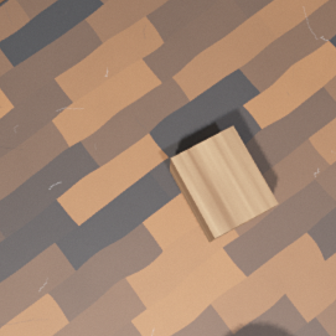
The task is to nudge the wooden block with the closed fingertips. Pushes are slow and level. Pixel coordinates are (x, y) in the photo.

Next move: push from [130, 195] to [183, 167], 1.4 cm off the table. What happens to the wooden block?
It slides, and turns clockwise by about 30° (seen from above).
